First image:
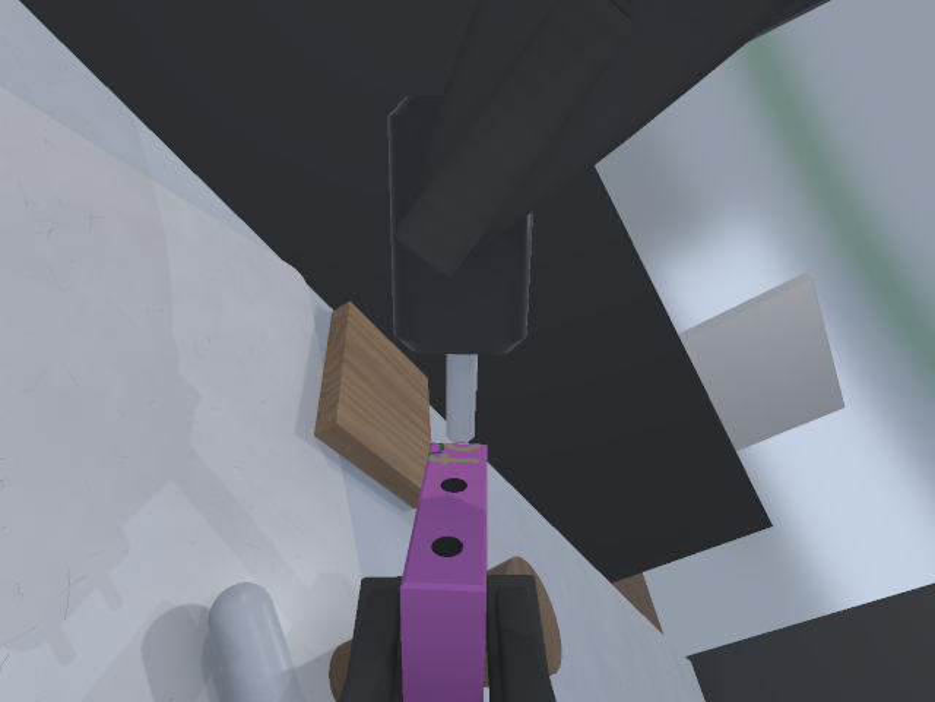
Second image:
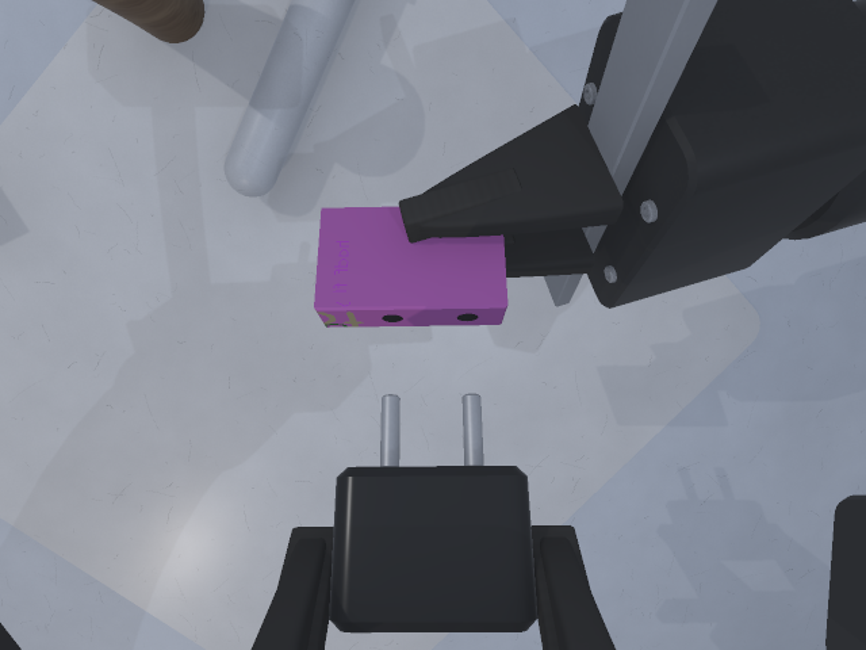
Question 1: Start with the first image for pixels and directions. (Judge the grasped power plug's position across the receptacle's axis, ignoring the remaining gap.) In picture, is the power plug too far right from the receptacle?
Yes
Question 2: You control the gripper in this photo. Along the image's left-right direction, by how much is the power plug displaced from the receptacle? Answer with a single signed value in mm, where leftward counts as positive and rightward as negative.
-2.0 mm
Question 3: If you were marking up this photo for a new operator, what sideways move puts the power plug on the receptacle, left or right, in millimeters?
Left, 2.0 mm
